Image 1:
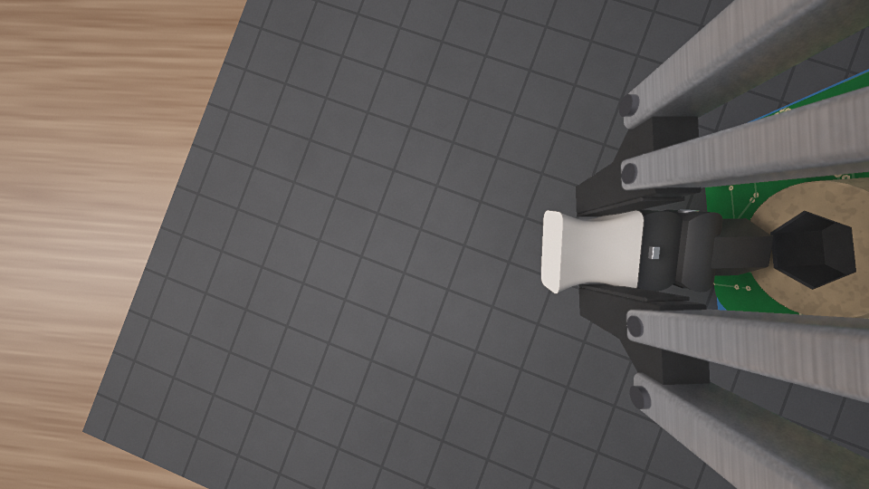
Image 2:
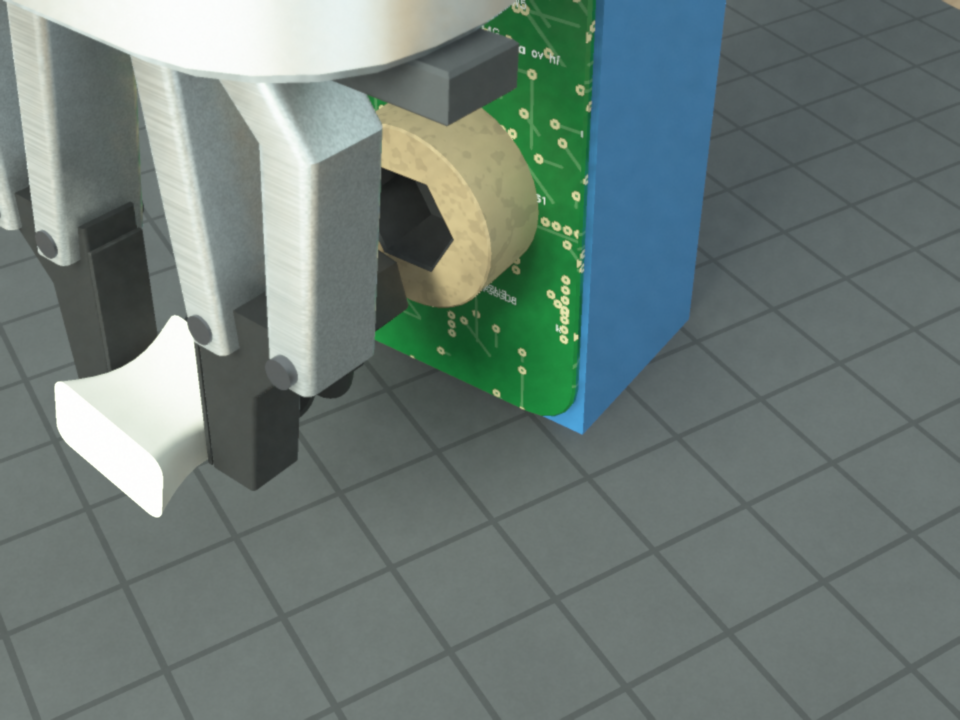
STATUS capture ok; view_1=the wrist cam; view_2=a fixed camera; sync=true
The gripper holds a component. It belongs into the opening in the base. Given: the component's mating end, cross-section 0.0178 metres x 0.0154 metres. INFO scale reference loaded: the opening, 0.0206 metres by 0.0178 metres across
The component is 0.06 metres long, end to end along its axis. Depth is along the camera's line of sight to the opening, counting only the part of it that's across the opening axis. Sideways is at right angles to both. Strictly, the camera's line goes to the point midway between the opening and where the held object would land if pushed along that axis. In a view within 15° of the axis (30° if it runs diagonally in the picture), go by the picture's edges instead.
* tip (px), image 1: [744, 247]
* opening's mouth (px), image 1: [808, 249]
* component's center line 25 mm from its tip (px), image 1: [664, 248]
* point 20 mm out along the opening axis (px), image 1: [732, 254]
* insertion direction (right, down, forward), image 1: [1.00, -0.06, -0.05]
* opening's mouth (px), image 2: [404, 219]
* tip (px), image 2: [373, 280]
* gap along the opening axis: 8 mm
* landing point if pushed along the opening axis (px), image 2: [401, 258]
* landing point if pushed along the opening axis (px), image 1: [772, 245]

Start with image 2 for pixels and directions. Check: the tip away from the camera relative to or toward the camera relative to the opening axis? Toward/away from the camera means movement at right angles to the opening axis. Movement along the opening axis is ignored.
away

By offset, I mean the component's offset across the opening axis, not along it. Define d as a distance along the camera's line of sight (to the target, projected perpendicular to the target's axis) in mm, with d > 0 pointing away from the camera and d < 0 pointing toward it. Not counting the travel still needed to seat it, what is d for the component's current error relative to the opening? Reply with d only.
8

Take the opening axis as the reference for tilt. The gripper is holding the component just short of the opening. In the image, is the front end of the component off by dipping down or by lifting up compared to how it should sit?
down

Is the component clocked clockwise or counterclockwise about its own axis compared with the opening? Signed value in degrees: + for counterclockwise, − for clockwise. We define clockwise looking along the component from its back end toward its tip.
-11

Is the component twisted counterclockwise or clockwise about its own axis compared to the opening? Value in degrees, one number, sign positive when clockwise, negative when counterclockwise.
+11

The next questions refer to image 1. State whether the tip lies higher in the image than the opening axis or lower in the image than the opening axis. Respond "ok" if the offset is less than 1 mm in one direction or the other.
higher

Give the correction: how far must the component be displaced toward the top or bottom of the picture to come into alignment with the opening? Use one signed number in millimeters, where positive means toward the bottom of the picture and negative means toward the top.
+2 mm
